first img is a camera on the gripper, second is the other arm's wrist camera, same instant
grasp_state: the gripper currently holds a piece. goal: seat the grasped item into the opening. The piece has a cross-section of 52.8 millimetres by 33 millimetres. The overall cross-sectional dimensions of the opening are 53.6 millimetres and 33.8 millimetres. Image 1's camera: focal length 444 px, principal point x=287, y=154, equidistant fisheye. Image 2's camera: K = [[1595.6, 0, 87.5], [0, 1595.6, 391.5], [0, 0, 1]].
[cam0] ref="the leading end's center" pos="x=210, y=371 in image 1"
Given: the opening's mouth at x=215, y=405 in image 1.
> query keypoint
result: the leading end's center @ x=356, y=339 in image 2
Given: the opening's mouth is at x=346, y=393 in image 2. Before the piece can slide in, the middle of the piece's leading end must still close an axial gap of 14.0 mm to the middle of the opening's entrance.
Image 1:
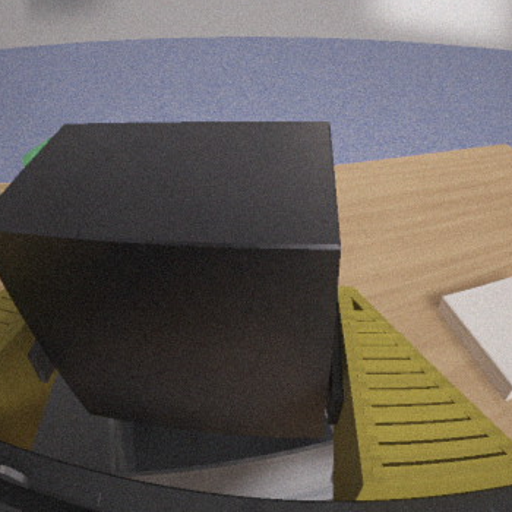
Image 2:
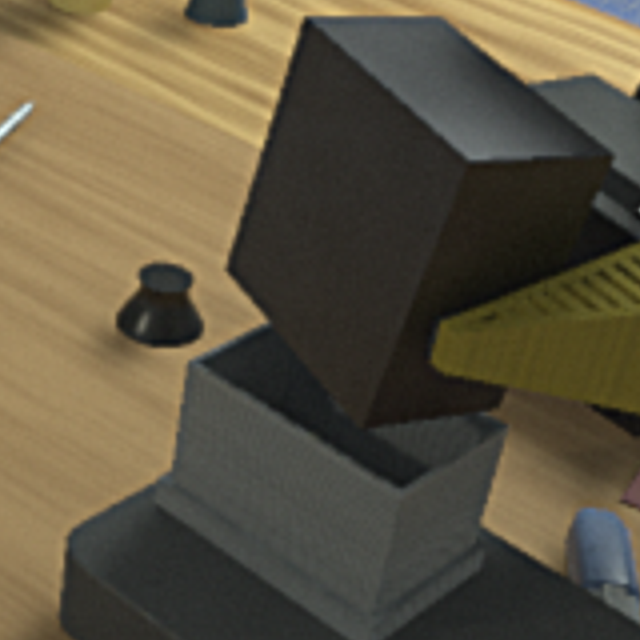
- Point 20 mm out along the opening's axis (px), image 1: x=211, y=360
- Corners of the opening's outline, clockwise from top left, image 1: x=113, y=366, x=296, y=344, x=335, y=439, x=116, y=472
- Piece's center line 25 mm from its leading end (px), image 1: x=192, y=306
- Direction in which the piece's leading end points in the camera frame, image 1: [0.02, 0.86, 0.51]
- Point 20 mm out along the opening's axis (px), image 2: x=364, y=311
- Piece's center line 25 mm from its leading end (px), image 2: x=396, y=234
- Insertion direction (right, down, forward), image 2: [-0.08, 0.81, 0.58]
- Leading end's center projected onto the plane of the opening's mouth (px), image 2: x=343, y=395
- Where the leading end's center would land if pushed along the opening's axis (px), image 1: x=213, y=402

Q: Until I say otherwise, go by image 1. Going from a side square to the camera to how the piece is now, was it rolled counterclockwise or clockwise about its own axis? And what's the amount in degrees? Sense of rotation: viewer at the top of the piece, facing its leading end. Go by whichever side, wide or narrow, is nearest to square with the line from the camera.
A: 22° clockwise

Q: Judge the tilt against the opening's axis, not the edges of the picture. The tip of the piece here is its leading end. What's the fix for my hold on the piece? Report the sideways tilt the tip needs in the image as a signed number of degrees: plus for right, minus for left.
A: -5°

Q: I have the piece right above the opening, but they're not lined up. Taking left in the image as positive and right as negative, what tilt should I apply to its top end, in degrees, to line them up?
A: -5°

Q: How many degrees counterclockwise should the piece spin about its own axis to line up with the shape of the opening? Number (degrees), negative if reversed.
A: 18

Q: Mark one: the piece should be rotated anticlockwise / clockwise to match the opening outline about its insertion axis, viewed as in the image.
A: anticlockwise

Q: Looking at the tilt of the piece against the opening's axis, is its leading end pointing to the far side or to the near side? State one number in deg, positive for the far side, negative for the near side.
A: 5

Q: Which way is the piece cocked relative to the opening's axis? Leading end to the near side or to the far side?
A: Far side
